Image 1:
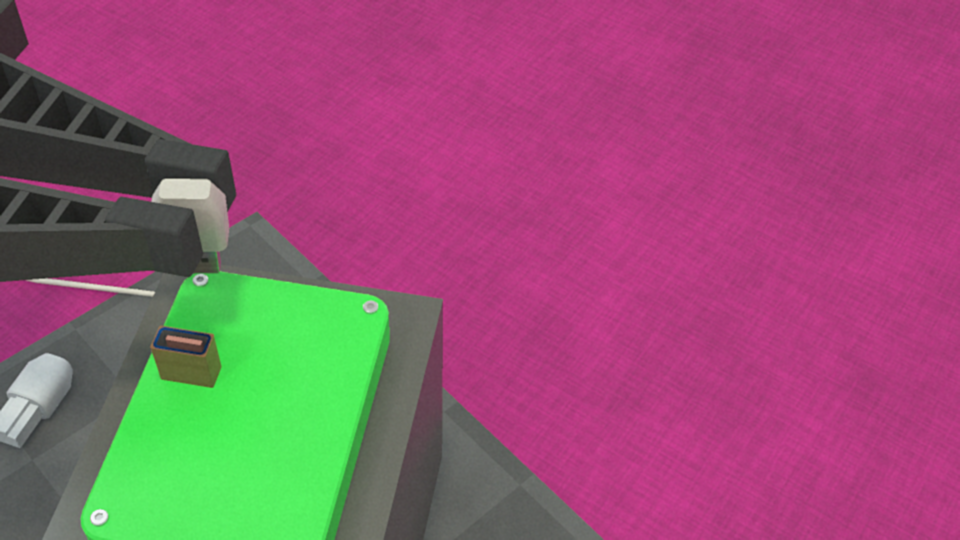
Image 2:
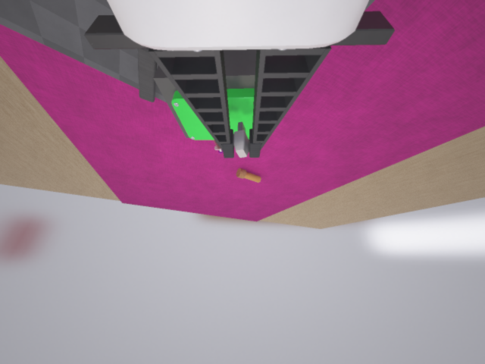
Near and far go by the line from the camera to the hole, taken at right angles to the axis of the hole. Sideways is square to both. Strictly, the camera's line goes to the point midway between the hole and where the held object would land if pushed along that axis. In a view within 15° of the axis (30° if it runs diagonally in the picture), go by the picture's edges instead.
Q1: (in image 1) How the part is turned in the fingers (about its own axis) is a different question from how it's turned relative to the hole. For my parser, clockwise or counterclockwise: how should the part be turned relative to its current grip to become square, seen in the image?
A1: clockwise

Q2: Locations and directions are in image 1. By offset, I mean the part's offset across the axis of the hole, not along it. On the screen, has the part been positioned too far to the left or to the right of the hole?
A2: It has been positioned too far to the right.

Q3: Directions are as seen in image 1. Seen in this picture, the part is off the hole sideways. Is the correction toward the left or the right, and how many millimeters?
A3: Toward the left, 8.9 mm

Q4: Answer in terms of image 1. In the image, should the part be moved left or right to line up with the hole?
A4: Left

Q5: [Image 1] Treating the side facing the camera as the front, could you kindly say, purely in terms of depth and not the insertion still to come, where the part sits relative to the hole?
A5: Behind it

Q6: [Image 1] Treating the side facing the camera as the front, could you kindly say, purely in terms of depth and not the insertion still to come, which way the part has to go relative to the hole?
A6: Toward the front

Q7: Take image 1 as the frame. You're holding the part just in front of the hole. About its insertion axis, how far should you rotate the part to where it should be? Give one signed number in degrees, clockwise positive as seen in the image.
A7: +13°

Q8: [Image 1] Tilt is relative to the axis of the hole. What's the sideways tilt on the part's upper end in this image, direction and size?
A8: Right, 3°
